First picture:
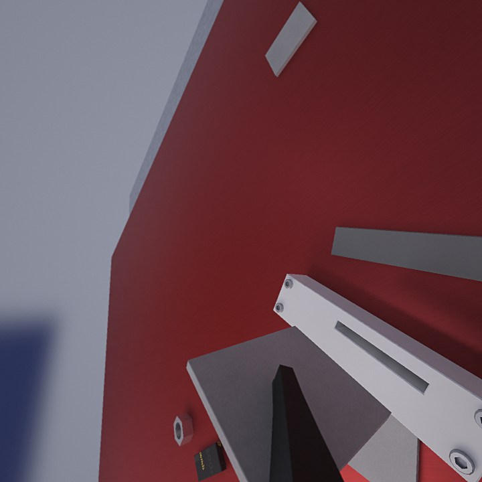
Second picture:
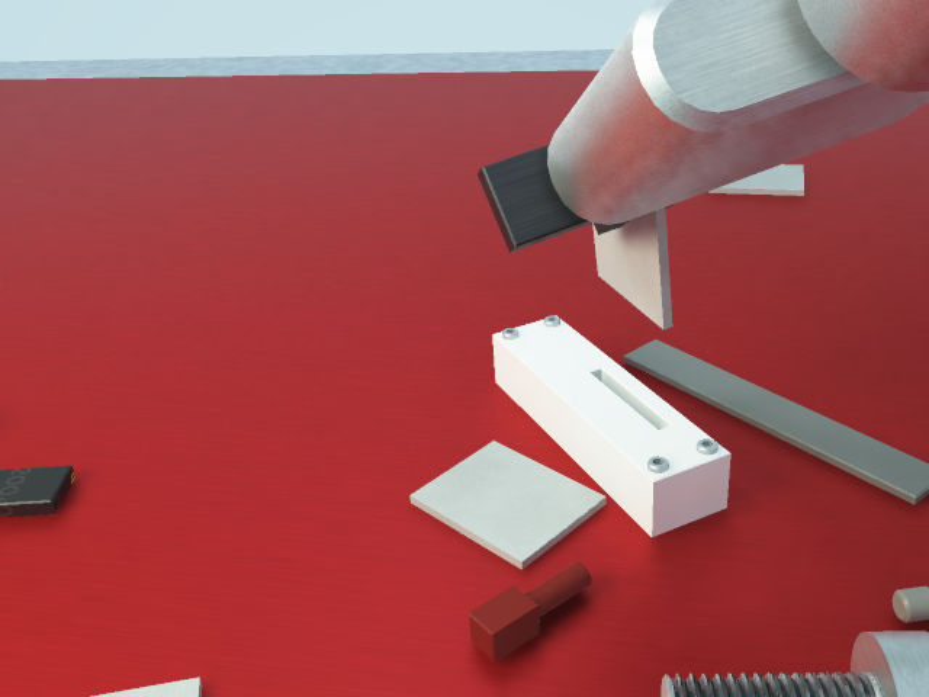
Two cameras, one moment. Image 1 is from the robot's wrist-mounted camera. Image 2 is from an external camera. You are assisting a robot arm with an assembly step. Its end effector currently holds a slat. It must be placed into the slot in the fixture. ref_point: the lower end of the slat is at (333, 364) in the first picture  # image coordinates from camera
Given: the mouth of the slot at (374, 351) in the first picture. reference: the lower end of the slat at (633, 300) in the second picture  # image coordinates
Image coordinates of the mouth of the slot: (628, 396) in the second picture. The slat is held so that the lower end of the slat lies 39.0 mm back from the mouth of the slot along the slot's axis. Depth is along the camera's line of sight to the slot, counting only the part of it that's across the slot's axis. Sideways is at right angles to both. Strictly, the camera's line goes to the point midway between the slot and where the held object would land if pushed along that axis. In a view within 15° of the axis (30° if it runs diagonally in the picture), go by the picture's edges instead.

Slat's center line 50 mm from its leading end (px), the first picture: (229, 423)
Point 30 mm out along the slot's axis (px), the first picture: (343, 362)
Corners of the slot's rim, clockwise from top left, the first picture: (337, 320), (428, 384), (423, 393), (334, 327)
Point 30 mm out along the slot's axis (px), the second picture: (629, 323)
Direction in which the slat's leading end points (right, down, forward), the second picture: [0.17, 0.81, 0.56]
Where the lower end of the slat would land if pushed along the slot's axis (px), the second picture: (632, 396)
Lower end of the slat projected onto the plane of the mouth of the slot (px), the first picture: (376, 350)
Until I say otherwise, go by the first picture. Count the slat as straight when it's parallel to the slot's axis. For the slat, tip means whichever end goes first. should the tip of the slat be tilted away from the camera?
yes
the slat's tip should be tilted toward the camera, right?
no
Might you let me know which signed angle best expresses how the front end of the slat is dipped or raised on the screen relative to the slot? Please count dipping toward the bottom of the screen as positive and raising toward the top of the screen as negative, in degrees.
-6°
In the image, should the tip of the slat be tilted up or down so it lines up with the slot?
down
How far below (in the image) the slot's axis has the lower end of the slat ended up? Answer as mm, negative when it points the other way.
-0.3
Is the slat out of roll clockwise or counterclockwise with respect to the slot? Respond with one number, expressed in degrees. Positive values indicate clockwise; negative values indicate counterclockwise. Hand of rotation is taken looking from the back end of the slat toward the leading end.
3
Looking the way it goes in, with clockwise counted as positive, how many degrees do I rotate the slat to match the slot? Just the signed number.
-3
